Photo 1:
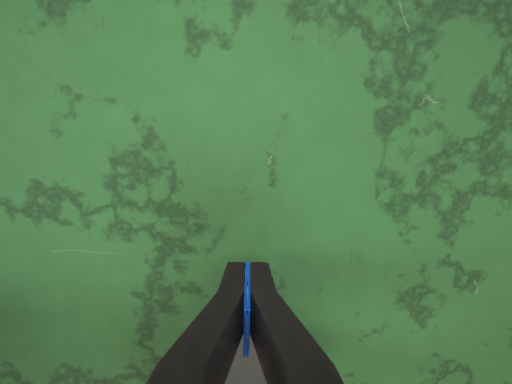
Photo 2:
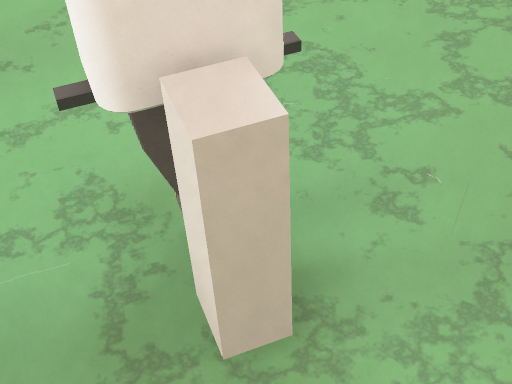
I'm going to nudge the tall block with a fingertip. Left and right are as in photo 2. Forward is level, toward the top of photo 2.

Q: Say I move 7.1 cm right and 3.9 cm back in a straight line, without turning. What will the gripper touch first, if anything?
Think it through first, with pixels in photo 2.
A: Path of the gripper's tip: (202, 210) to (354, 265)
Height above the table: 1.5 cm to 1.5 cm
After 1.2 cm, the body of the gripper hits the tall block at (248, 95).
Answer: The tall block
